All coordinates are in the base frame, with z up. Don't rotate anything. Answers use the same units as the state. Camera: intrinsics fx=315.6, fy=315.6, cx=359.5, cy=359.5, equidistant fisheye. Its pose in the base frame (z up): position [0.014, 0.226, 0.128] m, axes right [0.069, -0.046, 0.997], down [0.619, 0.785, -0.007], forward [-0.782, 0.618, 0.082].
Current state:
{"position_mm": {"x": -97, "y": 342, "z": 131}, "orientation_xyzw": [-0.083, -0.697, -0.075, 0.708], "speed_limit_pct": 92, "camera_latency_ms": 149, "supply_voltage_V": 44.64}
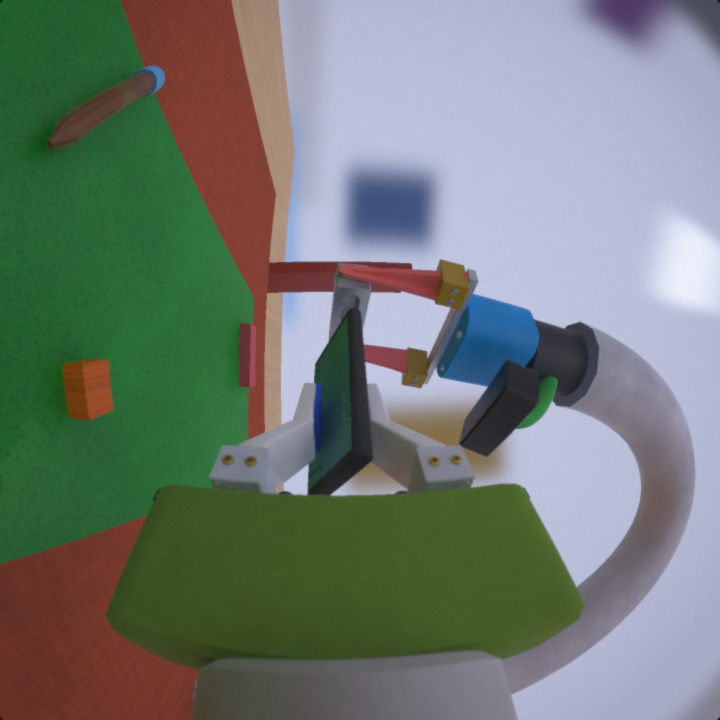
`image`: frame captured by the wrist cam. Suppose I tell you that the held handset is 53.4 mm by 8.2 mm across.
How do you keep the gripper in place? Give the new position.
{"x": -97, "y": 342, "z": 131}

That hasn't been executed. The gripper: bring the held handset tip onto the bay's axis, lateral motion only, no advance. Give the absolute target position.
{"x": -98, "y": 346, "z": 138}
